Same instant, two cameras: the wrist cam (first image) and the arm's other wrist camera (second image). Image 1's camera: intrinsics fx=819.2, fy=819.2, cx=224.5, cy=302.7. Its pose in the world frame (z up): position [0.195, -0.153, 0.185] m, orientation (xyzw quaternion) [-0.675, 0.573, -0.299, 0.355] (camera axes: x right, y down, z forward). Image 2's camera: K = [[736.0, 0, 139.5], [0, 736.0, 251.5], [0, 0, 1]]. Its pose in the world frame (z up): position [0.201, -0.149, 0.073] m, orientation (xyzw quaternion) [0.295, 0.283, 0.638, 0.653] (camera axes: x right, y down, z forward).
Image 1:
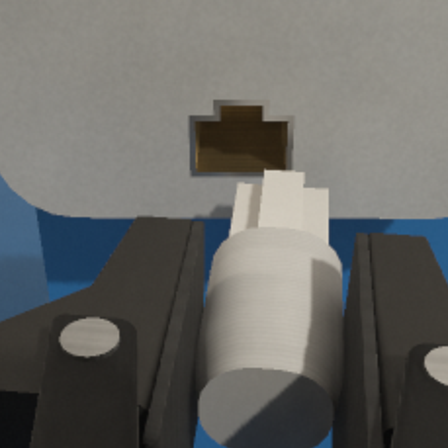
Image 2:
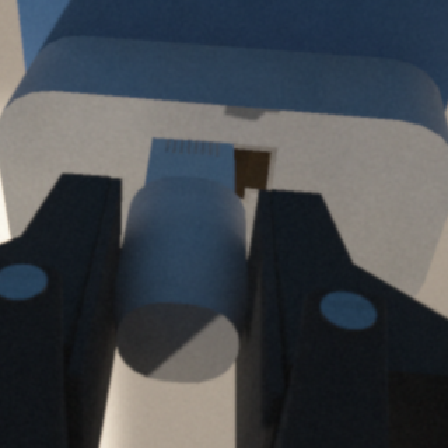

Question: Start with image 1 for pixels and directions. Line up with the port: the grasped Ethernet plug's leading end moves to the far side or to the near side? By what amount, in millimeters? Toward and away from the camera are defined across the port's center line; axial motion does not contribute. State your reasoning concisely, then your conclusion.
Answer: Image 1: tip at (281, 207), port at (241, 147)
Image 2: tip at (191, 159), port at (229, 167)
Let g be the gap along the axis, d the offset away from image 1's camera, and s the offset to the right in image 1
s ≈ 4.9 mm
In image 1 it looks 7.8 mm out along the axis: 0.41 g + 0.91 d - 0.05 s = 7.8
In image 2 it looks -0.4 mm out along the axis: 0.57 g - 0.81 d + 0.1 s = -0.4
Solving: g = 6.7 mm, d = 5.8 mm
=> 5.8 mm to the near side
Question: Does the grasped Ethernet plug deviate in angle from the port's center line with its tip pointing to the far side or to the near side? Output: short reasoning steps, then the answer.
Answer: Tip at (281, 207)
30 mm back along its center line: (269, 360)
If it were straight, that would be at (294, 347)
The difference has a component of 12.9 px to the far side
At about 7.73 px/mm, that's 12.9 / 7.73 = 1.7 mm
Its rear end leans asin(1.7 / 30) = 3° that way, so its tip points to the near side
=> Near side
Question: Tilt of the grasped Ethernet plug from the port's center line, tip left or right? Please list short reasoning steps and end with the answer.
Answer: Tip at (281, 207)
30 mm back along its center line: (269, 360)
If it were straight, that would be at (294, 347)
The difference has a component of 25.4 px left
At about 9.86 px/mm, that's 25.4 / 9.86 = 2.6 mm
Its rear end leans asin(2.6 / 30) = 5° that way, so its tip points right
=> Right
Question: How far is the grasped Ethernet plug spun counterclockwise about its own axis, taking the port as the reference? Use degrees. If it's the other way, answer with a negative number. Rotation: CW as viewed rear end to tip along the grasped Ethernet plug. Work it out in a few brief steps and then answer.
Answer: Across its tip, its midline runs from (237, 203) to (325, 210)
Matched to the port, that would run from (237, 205) to (326, 209)
So it's rolled about 2° clockwise
=> -2
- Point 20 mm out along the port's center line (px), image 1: (241, 219)
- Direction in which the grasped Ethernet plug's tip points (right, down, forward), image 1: [0.10, -0.62, 0.78]
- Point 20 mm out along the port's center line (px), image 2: (216, 251)
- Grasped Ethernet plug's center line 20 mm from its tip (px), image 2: (184, 243)
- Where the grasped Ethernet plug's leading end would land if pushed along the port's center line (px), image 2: (196, 134)
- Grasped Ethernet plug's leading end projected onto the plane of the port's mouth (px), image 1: (279, 184)
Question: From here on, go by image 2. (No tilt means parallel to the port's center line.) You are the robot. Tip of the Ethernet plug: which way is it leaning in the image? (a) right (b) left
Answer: b
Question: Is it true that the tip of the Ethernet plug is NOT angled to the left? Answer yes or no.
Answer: no
